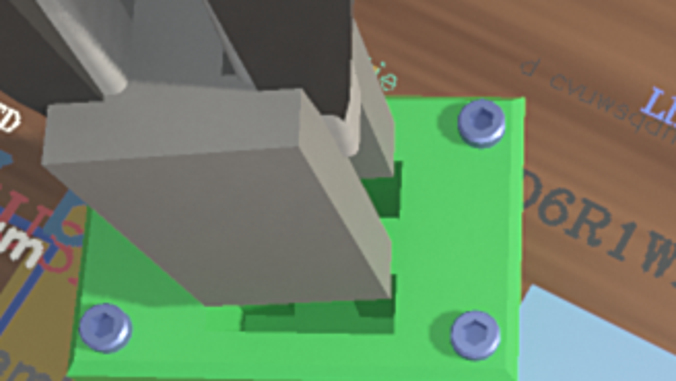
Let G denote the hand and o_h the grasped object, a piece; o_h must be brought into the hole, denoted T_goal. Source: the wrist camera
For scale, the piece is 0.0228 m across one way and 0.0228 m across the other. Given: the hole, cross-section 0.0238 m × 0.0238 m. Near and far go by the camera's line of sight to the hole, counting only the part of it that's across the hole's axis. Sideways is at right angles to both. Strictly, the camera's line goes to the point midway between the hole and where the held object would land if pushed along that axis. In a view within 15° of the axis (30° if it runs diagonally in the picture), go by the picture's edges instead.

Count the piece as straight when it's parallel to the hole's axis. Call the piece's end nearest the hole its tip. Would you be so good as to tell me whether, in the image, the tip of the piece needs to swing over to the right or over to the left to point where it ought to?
It needs to swing 6° over to the left.

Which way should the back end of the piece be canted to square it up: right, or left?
It should be canted right.

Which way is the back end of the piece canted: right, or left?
It's canted left.

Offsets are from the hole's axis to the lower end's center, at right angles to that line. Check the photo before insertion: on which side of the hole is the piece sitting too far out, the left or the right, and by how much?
The right, 1 mm

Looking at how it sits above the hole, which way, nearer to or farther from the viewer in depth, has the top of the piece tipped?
Away from the viewer

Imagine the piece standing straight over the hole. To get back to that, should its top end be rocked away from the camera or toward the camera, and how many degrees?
Toward the camera, 3 degrees.

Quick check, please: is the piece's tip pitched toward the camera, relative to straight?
Yes

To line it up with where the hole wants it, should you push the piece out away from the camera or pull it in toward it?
Pull in
